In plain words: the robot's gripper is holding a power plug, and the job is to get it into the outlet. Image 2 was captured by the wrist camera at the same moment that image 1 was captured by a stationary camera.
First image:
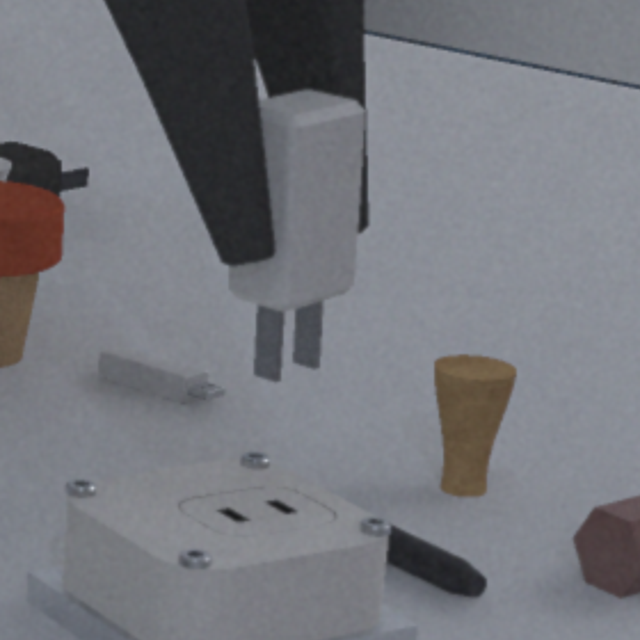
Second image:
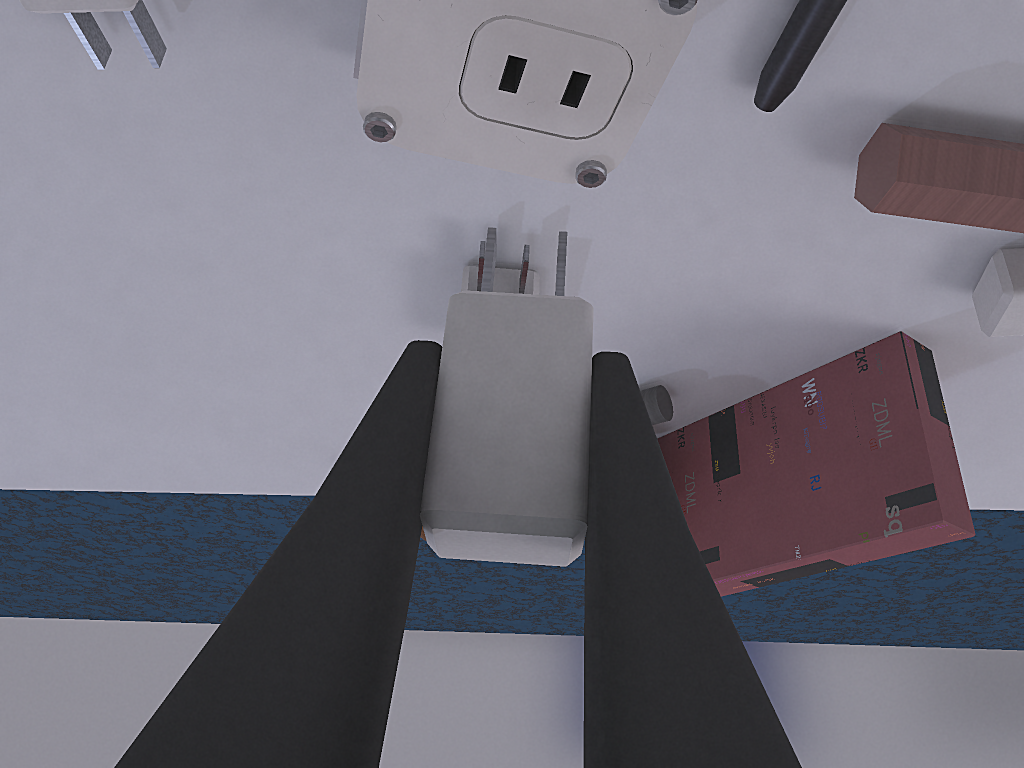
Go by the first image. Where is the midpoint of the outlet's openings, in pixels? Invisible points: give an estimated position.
[257, 511]

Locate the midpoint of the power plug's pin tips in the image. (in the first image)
[286, 372]

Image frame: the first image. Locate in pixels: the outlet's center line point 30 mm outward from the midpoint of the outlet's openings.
[267, 379]

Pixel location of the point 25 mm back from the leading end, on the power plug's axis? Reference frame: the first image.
[292, 258]

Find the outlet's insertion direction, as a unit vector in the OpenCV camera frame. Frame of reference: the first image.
[-0.05, 0.95, 0.31]

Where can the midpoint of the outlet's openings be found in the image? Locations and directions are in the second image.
[544, 82]

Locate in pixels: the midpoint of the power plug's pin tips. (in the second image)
[527, 239]

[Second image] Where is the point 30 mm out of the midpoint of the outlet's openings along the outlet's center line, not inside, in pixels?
[539, 199]

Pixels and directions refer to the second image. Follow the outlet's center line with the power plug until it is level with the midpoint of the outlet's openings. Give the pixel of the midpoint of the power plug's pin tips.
[533, 108]

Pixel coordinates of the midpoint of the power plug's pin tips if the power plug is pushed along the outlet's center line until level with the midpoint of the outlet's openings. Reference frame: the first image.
[274, 521]

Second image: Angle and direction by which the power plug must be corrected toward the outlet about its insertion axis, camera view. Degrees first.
14.6° clockwise

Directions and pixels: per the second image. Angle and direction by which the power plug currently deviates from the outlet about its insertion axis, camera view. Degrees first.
14.6° counterclockwise

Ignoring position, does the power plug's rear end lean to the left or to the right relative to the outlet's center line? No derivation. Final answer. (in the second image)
left

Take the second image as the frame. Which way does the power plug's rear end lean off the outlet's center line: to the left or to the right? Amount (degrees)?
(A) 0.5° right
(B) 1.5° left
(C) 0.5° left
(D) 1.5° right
B

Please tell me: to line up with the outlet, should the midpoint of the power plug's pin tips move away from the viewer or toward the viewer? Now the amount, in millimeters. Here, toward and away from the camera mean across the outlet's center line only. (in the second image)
6.6 mm toward

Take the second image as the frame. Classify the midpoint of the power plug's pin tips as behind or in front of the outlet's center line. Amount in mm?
6.6 mm behind

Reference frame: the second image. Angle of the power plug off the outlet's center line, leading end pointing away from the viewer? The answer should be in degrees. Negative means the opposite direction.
0.5

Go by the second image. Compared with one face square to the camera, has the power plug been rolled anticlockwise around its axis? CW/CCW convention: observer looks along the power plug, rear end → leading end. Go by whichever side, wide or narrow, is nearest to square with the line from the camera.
yes
